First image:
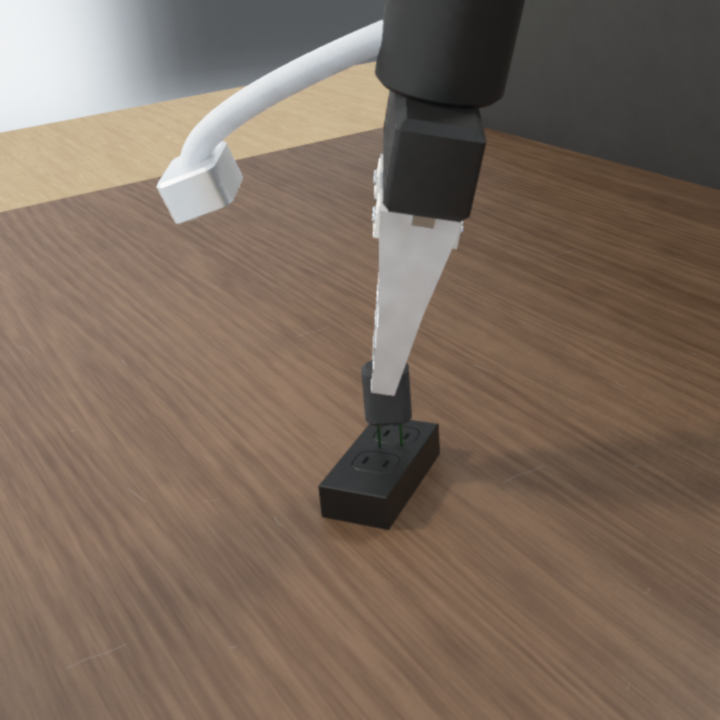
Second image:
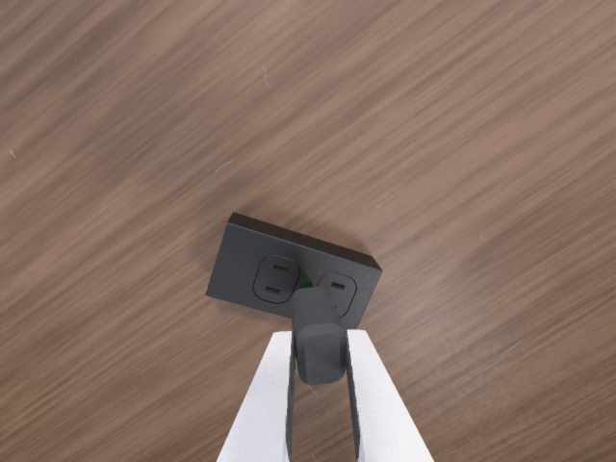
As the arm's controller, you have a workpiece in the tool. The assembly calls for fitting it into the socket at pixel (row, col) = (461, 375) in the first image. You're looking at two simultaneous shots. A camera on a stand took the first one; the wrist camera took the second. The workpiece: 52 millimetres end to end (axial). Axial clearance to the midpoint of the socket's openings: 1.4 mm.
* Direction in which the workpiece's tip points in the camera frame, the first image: [0.08, 0.91, 0.40]
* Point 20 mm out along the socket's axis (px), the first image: (373, 431)
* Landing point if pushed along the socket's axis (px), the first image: (390, 447)
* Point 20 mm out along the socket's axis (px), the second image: (275, 298)
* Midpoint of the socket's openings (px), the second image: (276, 279)
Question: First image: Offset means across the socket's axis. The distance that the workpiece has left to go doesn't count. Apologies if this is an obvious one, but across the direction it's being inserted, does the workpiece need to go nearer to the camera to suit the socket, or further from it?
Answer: nearer
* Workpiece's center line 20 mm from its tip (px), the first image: (388, 414)
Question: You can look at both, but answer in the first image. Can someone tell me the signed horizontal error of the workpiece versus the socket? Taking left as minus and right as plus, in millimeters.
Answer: +9.3 mm
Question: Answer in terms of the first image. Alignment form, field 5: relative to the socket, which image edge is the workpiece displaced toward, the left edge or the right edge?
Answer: Right edge
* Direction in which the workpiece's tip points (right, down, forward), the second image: [-0.12, -0.29, 0.95]
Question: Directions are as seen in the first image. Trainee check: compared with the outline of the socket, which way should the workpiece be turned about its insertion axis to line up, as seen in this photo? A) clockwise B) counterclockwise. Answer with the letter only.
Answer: A
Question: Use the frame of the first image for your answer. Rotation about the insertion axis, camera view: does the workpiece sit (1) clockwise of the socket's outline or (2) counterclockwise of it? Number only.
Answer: 2
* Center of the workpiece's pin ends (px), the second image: (306, 294)
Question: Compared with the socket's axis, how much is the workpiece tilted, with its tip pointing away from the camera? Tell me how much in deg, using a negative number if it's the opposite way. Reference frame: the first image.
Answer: -2.6
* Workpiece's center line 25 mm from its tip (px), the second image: (312, 320)
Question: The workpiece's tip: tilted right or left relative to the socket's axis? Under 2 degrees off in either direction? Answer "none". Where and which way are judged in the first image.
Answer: none
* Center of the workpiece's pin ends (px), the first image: (390, 445)
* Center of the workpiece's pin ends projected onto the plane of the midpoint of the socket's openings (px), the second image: (306, 292)
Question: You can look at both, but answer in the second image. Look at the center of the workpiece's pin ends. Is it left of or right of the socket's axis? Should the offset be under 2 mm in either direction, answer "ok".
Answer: Right
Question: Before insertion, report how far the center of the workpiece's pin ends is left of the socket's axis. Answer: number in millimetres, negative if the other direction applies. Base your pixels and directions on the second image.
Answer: -14.8
